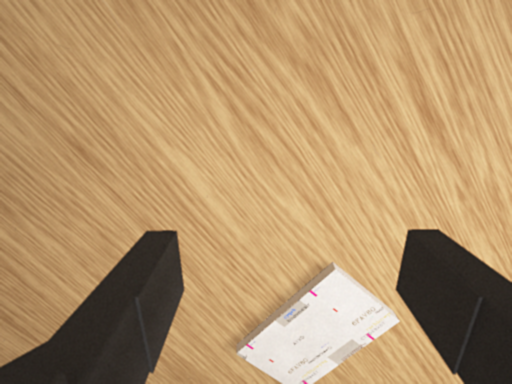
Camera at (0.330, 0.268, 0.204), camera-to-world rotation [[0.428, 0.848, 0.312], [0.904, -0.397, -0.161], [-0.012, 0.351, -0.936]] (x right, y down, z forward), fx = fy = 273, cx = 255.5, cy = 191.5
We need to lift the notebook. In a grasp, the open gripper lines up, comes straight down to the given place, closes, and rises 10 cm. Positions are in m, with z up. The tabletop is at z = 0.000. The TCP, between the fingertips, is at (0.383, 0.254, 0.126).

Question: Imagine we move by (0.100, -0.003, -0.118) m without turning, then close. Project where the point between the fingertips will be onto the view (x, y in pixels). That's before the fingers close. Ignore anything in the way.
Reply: (318, 270)

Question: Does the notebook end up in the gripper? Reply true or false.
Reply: false

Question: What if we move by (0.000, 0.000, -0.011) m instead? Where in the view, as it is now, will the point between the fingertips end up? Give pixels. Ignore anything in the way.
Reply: (287, 244)

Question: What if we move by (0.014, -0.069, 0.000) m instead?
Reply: (143, 351)
